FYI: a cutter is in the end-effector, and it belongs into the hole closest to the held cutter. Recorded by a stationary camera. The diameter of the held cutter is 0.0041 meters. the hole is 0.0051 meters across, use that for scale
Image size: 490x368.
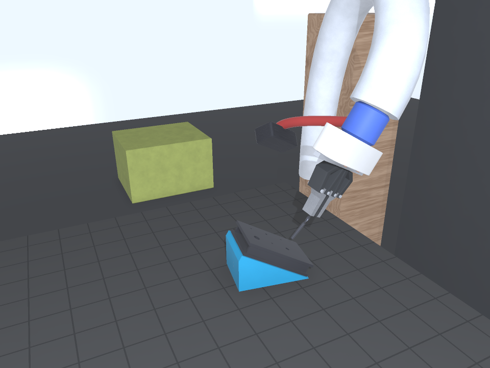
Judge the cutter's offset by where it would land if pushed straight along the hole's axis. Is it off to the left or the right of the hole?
left
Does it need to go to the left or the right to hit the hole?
right
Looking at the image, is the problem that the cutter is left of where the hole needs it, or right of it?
It's left of it.
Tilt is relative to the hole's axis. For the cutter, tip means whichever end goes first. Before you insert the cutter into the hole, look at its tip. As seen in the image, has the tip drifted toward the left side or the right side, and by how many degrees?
The left side, 7.4 degrees
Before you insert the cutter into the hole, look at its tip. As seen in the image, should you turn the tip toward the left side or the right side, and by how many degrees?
The right side, 7.4 degrees
